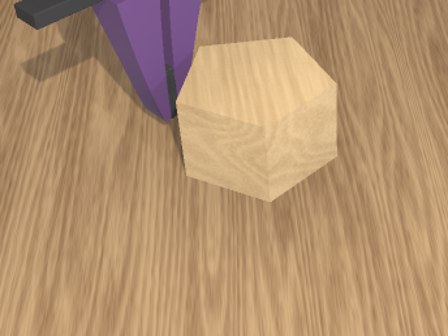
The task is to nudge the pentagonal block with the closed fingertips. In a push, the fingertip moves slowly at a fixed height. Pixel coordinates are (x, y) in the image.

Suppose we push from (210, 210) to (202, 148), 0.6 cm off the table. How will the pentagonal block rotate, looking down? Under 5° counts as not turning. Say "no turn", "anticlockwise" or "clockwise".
clockwise
